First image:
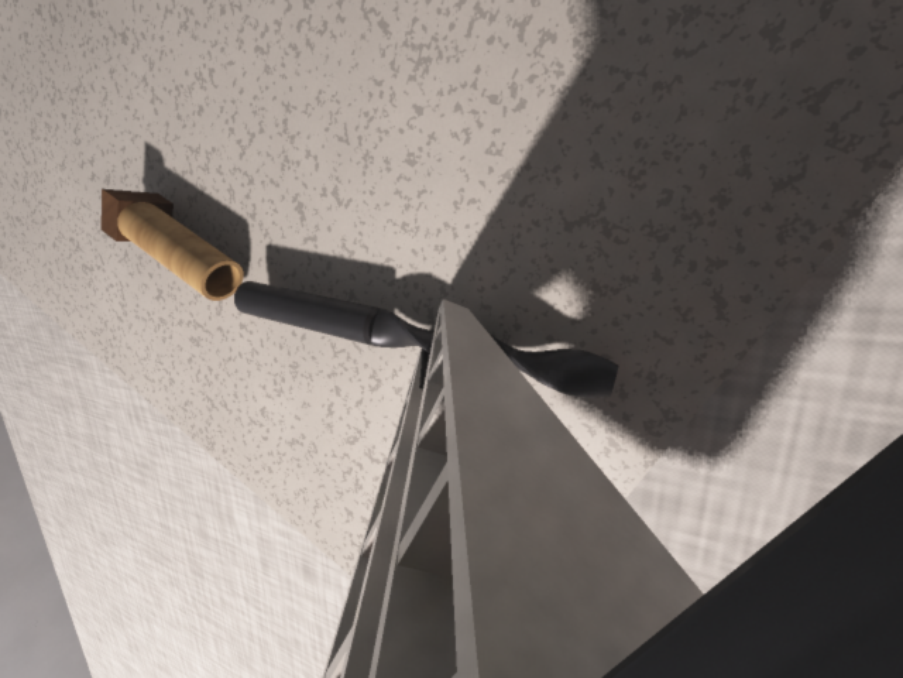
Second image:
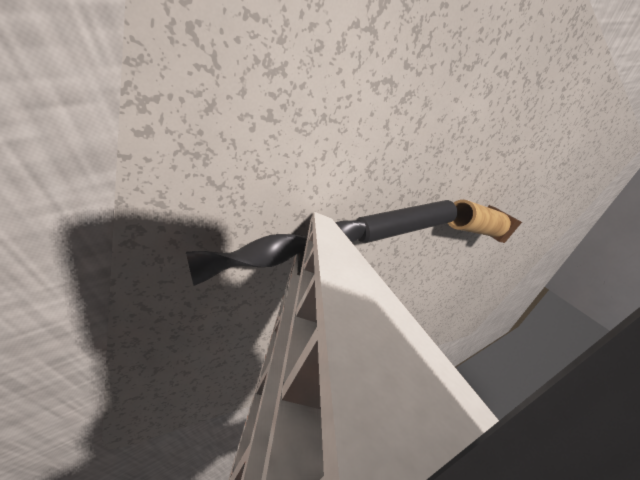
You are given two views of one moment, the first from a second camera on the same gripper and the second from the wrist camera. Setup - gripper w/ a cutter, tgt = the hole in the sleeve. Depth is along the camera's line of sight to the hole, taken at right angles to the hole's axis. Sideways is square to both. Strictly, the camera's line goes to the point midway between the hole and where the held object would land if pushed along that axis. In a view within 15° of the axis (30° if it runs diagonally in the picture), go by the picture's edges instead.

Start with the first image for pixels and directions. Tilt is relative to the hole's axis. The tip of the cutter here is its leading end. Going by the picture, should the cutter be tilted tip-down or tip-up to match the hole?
tip-up

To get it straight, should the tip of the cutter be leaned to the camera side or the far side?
Lean it 12° to the camera side.

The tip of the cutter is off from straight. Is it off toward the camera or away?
away
